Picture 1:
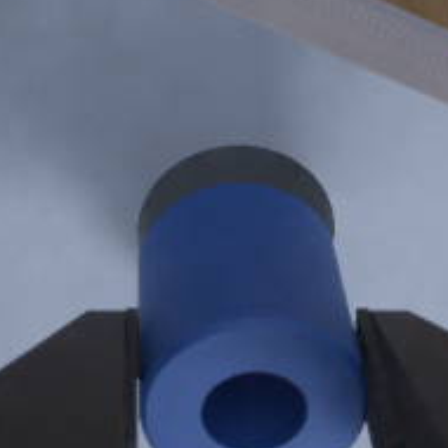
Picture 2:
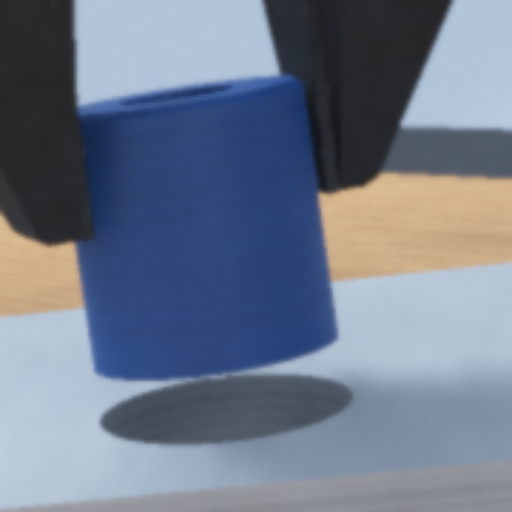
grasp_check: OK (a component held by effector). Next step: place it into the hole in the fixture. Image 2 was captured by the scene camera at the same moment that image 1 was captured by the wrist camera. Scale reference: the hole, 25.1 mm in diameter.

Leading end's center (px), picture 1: (236, 266)
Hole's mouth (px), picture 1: (235, 232)
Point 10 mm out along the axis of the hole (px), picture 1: (241, 276)
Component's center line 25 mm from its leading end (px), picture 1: (253, 407)
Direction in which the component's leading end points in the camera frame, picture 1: [-0.01, -0.48, 0.88]
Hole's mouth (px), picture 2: (225, 407)
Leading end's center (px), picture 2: (215, 351)
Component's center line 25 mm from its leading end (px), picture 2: (178, 103)
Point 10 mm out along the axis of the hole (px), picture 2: (213, 309)
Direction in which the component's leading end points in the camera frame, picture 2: [0.16, 0.98, 0.12]
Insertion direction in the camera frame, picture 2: [0.13, 0.98, 0.17]
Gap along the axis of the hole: 5.4 mm
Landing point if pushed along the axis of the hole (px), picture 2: (221, 404)
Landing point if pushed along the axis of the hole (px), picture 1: (233, 242)
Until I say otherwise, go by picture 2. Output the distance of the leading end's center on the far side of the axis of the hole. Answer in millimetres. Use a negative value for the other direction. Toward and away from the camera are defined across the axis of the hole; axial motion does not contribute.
1.5
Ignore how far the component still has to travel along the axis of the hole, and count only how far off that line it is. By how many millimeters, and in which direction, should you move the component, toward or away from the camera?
1.5 mm toward the camera
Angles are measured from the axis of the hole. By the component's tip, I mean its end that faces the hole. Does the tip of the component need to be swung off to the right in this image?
No.
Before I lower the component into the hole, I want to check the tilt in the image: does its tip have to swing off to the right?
No
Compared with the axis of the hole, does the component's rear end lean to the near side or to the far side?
Far side
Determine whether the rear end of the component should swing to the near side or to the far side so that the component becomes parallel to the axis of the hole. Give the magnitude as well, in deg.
Near side, 3°
